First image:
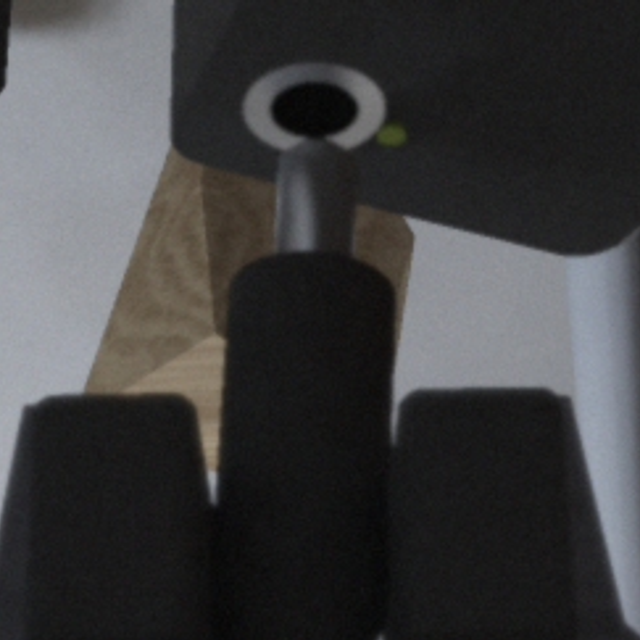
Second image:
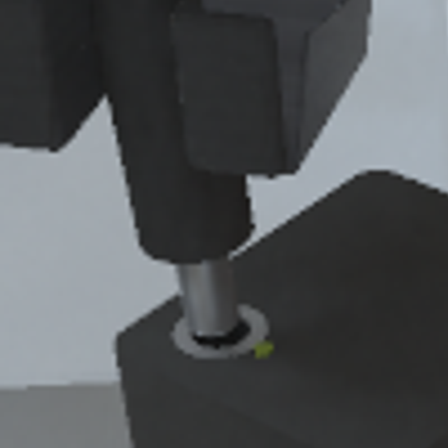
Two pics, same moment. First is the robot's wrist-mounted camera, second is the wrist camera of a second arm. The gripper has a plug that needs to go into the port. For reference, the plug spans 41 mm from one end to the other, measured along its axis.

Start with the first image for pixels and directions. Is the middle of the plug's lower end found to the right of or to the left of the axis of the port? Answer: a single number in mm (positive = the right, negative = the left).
0.3
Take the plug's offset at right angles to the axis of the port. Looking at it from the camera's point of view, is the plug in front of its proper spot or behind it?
behind
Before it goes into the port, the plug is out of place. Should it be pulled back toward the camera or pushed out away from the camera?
Pulled back
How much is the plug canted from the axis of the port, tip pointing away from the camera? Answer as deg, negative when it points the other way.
0
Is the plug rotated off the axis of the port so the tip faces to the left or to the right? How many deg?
right, 3°
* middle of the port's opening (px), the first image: (314, 110)
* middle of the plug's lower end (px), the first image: (319, 155)
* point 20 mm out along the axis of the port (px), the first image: (315, 374)
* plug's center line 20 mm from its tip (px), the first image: (306, 418)
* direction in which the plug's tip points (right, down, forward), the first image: [0.04, -0.96, 0.28]
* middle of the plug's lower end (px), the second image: (214, 326)
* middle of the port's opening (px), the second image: (220, 331)
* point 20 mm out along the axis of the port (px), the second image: (197, 158)
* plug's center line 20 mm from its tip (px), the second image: (180, 150)
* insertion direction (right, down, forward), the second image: [0.01, 0.75, 0.67]
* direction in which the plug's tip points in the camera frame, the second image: [0.06, 0.75, 0.66]
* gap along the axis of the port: 2.1 mm
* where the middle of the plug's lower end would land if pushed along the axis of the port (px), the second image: (216, 343)
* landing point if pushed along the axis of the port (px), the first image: (318, 129)
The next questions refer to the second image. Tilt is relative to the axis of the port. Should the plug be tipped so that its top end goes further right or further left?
right
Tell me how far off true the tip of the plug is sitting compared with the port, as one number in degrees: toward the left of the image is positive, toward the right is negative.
-3°
